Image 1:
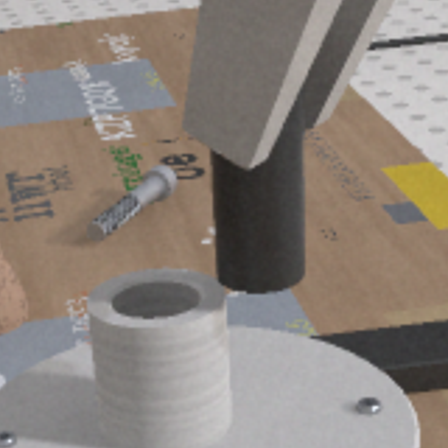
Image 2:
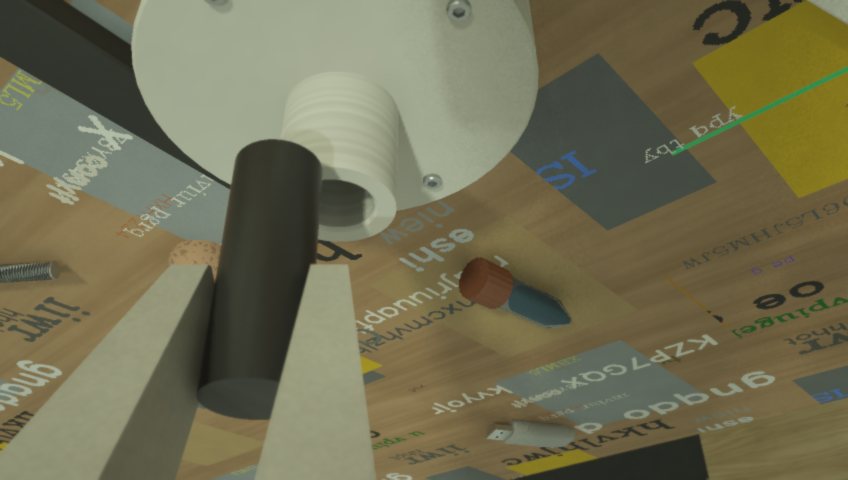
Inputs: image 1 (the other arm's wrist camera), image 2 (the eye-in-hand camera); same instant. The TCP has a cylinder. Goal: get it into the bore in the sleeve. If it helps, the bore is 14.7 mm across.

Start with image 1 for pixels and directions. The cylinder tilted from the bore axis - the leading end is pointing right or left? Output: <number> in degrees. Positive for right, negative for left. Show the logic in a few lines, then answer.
Leading end at (260, 273)
10 mm back along its center line: (258, 214)
If it were straight, that would be at (258, 213)
The difference has a component of 0.1 px left
At about 6.52 px/mm, that's 0.1 / 6.52 = 0.0 mm
Its back end leans asin(0.0 / 10) = 0° that way
Final answer: 0

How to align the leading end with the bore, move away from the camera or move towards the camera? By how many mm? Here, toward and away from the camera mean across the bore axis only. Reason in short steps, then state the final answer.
Image 1: leading end at (260, 273), bore at (156, 296)
Image 2: leading end at (279, 169), bore at (334, 207)
Let g be the gap along the axis, d the offset away from image 1's camera, and s the offset to the right in image 1
s ≈ 16.9 mm
In image 1 it looks 2.3 mm out along the axis: 0.91 g + 0.42 d - 0.02 s = 2.3
In image 2 it looks -9.4 mm across the axis (right is positive): -0.75 d - 0.66 s = -9.4
Solving: g = 4.0 mm, d = -2.3 mm
Final answer: 2.3 mm away
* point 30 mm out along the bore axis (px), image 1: (141, 113)
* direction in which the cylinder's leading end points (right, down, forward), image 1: [0.07, 0.83, 0.56]
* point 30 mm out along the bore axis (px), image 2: (322, 357)
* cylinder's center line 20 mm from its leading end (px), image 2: (267, 273)
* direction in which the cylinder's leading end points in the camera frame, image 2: [-0.03, -0.82, 0.57]
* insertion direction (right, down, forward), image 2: [0.00, -0.83, 0.56]
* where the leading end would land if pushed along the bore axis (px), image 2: (281, 150)
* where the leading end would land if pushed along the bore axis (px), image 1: (261, 296)

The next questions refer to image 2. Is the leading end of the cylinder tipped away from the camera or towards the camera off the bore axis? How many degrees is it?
1 deg away
